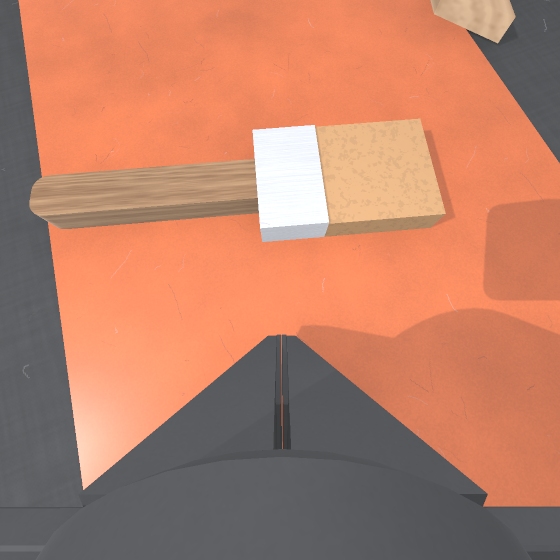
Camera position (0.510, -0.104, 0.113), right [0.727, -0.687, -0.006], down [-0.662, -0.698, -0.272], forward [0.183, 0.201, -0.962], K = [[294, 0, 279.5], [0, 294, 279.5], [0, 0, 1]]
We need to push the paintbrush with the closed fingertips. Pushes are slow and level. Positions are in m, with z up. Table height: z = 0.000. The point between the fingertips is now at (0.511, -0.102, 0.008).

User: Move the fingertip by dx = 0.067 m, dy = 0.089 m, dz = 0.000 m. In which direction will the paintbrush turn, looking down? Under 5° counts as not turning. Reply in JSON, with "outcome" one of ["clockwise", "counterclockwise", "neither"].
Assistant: {"outcome": "clockwise"}
